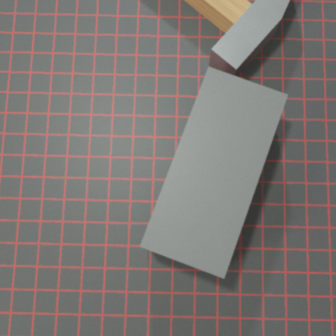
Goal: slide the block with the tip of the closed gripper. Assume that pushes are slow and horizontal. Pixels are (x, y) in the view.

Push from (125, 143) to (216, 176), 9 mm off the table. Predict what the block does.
It slides along with almost no turn.
